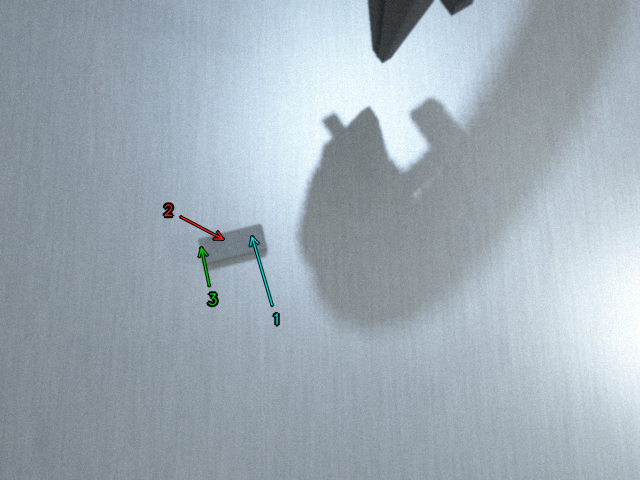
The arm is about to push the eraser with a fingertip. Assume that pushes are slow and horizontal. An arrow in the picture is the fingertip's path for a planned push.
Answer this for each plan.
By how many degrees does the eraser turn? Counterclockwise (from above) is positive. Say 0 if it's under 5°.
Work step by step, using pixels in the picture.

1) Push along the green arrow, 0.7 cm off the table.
Center of mass: [233, 244]
Path: [209, 285] to [201, 248]
Looking along the push, its line passes 2.6 cm left of the center of mass.
Pushing on the left turns it clockwise.
Answer: -32
